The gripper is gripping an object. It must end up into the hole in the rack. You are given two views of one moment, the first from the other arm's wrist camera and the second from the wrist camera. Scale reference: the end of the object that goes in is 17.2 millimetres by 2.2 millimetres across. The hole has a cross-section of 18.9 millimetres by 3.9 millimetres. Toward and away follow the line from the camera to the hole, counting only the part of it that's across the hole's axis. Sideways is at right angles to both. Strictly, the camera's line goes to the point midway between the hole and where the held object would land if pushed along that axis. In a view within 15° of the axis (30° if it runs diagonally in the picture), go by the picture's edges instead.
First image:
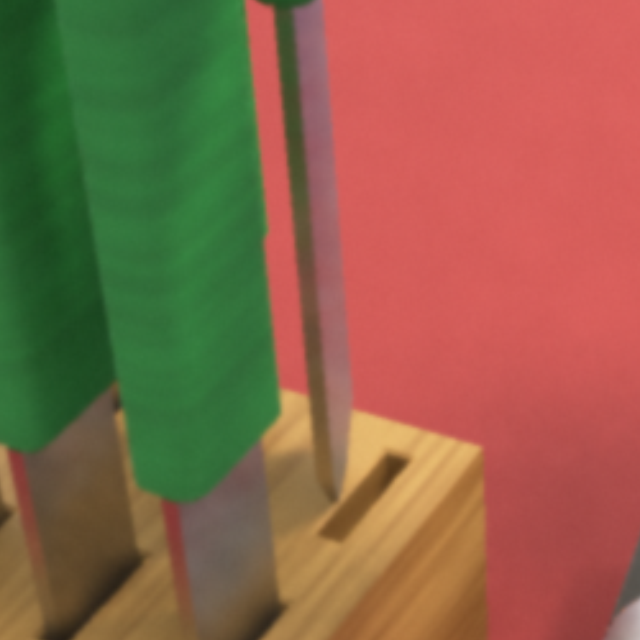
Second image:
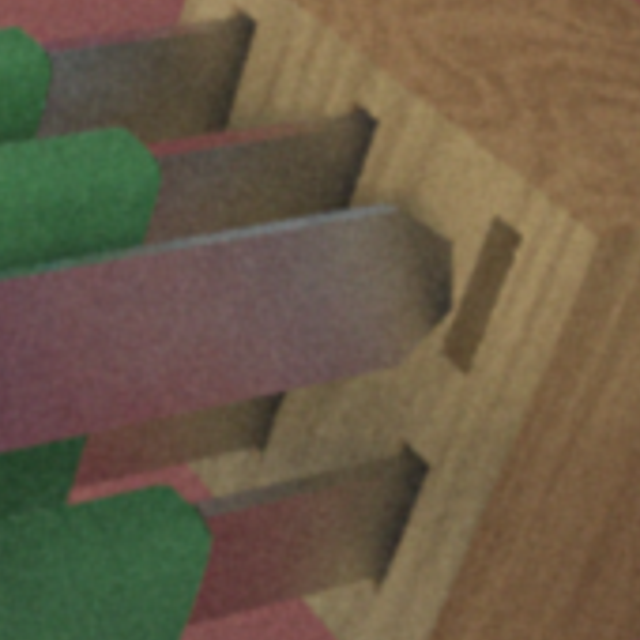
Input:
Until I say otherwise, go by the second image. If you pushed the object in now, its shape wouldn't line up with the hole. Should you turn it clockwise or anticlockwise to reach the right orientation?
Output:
Turn it clockwise.
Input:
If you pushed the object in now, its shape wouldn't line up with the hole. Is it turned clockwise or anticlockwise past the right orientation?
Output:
It's turned anticlockwise past it.
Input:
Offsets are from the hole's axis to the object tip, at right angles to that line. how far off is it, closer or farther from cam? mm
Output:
farther, 3 mm
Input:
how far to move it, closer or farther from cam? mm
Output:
closer, 3 mm
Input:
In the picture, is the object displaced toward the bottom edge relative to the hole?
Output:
No
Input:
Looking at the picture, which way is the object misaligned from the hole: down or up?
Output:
Up
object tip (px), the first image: (338, 485)
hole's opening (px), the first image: (363, 493)
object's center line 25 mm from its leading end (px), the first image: (325, 328)
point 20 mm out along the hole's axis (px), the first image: (354, 369)
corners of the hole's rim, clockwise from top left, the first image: (385, 449), (410, 457), (341, 540), (314, 531)
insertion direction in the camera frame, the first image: [0.04, 0.76, 0.65]
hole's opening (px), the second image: (476, 296)
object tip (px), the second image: (449, 274)
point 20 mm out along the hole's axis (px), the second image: (326, 327)
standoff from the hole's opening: 0 mm
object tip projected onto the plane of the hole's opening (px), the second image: (450, 273)
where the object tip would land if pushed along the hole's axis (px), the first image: (338, 485)
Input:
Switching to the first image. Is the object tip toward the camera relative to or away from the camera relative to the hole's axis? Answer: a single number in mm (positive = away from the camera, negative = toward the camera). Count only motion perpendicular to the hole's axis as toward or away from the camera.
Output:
2
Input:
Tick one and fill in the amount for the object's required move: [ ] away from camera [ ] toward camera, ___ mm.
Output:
Toward camera, 2 mm
